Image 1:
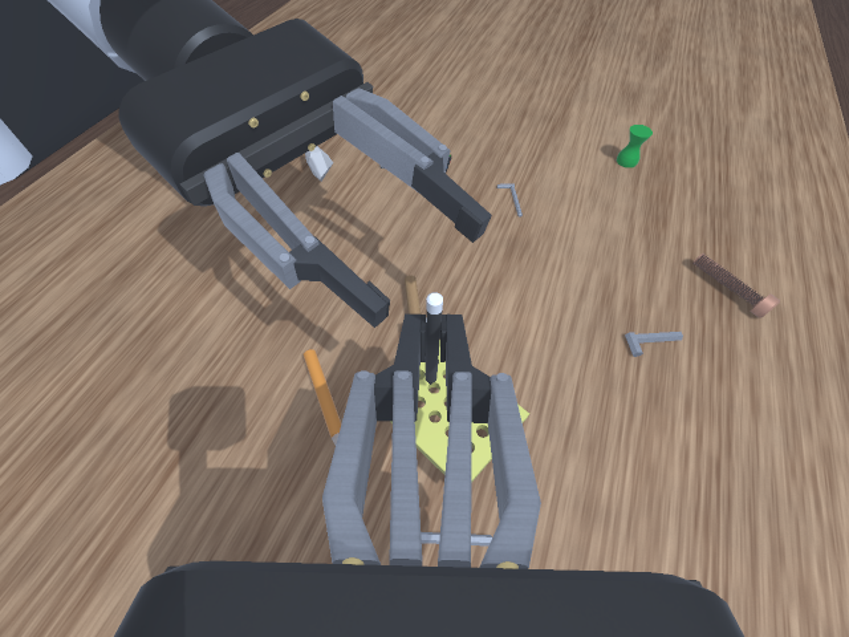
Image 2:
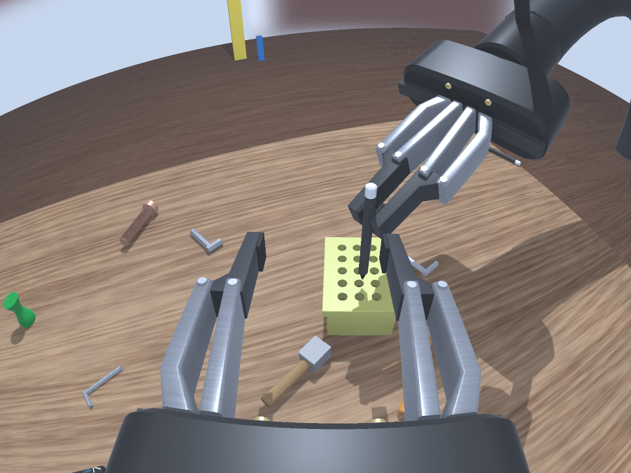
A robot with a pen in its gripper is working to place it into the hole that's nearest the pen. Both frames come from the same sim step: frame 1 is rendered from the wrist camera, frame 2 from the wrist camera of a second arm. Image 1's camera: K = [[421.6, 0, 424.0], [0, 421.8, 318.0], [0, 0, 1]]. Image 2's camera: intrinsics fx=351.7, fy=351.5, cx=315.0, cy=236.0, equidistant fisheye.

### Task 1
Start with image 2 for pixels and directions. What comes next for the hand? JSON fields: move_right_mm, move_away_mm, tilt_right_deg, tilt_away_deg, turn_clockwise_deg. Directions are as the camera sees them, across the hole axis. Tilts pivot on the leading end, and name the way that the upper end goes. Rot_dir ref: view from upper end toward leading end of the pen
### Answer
{"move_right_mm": -2.2, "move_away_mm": 1.0, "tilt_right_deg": 0, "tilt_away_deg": 0, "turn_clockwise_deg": 0}
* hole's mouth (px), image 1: x=434, y=388
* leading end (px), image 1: x=430, y=384
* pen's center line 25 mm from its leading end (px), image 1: x=431, y=365
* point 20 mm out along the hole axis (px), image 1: x=435, y=373
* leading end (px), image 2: x=362, y=279
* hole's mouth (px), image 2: x=359, y=283
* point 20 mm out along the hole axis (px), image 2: x=360, y=266
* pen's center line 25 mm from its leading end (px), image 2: x=364, y=257
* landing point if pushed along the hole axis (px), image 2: x=361, y=284
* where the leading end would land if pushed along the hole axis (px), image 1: x=430, y=388
